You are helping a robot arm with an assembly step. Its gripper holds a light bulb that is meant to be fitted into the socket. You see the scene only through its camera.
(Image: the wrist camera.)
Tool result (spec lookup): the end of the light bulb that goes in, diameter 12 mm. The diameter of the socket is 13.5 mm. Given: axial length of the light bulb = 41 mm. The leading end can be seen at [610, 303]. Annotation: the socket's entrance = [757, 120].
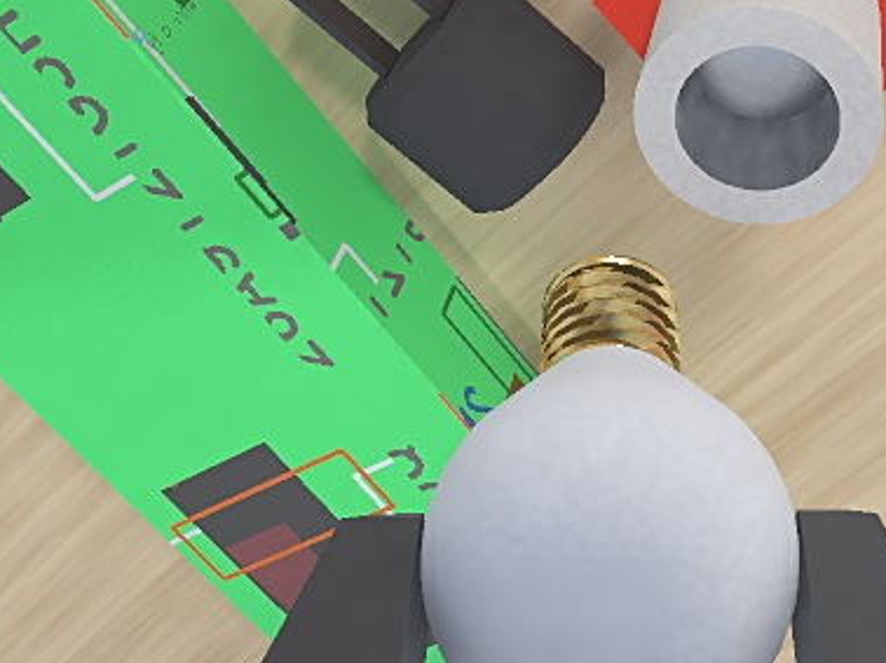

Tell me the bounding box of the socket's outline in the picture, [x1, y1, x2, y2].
[674, 45, 840, 190]

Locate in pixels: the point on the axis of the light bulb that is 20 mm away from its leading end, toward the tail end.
[610, 475]

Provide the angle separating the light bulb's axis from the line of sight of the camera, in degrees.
41.0

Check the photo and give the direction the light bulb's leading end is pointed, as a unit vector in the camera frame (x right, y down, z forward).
[-0.03, -0.57, 0.82]

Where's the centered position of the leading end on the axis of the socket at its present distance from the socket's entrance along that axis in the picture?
[756, 126]

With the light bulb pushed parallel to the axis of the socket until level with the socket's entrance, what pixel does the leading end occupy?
[612, 296]

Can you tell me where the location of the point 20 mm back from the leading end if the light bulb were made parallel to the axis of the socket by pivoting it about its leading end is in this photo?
[571, 460]

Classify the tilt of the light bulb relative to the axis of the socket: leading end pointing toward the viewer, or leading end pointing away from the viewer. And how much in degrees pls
2.8° toward

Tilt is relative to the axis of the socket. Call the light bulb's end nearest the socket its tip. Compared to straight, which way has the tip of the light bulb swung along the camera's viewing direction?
Toward the camera

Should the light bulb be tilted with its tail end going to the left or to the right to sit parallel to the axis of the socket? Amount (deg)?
9.0° left

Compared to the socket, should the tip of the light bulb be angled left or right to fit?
Right.

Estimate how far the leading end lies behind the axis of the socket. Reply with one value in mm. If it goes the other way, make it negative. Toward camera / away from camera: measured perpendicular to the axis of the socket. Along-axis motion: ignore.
20.4

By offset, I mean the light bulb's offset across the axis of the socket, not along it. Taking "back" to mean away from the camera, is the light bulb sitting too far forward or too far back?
too far back
